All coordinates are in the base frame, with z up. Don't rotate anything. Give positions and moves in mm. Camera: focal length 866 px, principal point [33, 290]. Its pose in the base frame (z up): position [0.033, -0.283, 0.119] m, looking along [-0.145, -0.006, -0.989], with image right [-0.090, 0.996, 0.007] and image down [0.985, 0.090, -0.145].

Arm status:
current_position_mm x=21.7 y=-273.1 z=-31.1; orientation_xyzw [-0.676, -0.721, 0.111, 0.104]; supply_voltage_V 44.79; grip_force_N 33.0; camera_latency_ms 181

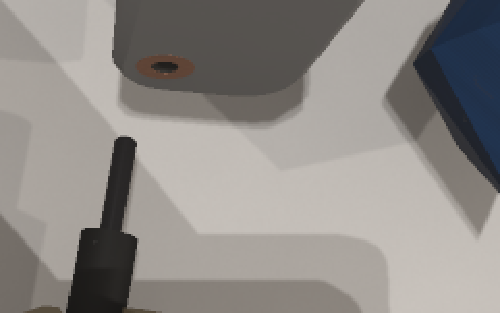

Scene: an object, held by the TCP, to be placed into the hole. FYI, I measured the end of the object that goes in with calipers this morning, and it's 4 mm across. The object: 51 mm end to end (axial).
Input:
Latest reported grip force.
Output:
33.0 N
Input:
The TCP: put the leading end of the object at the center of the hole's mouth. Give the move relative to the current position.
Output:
x=-7.0 y=3.9 z=16.2
